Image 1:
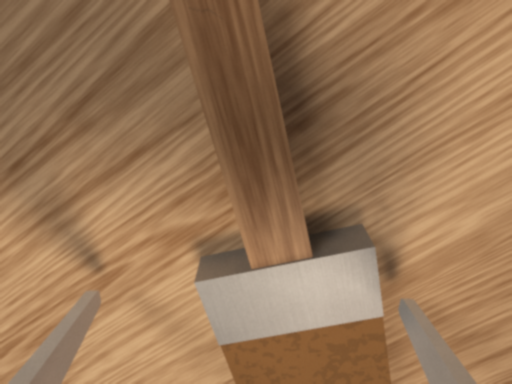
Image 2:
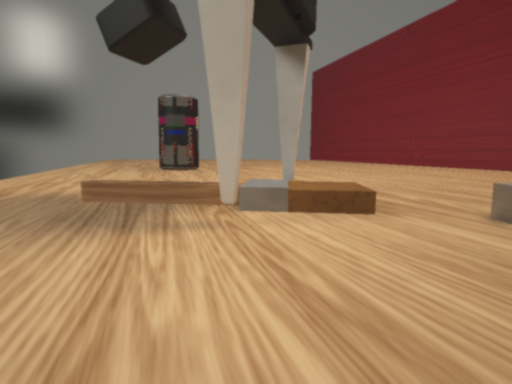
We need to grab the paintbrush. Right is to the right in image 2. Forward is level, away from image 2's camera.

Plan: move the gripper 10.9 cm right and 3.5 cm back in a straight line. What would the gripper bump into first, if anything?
The paintbrush
